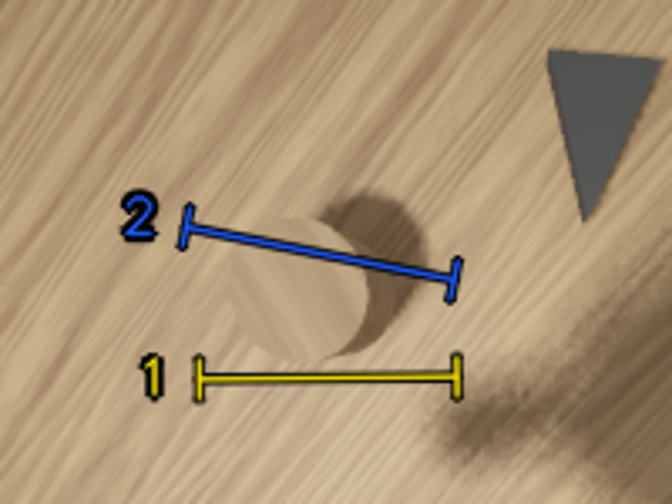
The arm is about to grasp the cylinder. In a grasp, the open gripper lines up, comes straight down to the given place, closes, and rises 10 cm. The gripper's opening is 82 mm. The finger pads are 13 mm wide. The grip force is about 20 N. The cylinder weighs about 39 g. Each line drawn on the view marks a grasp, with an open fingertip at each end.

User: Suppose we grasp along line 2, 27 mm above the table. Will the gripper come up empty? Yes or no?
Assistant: No
